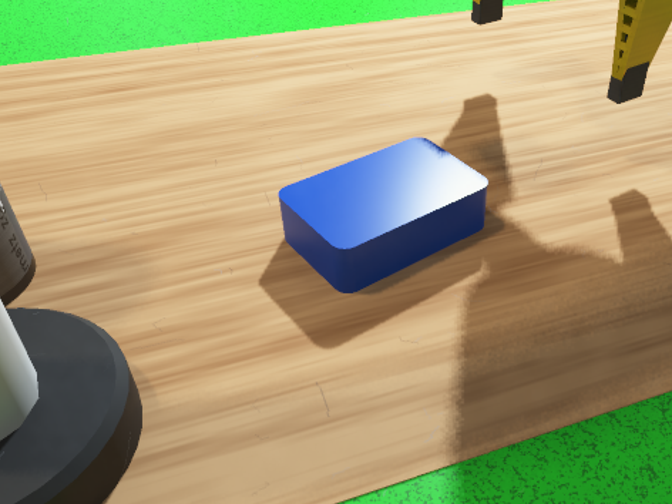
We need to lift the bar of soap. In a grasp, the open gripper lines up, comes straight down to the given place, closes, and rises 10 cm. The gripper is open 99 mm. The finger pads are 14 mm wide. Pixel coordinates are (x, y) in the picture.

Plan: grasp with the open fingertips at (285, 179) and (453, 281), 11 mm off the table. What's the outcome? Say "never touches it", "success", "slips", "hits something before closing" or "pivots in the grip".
success
